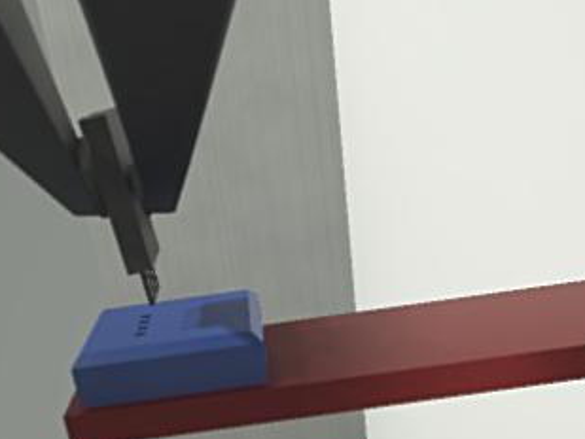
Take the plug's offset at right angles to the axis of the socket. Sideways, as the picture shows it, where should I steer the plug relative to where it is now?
Further left

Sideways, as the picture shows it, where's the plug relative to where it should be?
Too far right

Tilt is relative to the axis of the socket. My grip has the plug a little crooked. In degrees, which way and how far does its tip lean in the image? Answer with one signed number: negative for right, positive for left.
-6°

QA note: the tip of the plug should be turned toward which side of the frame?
Left

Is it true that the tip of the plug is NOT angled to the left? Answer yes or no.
yes
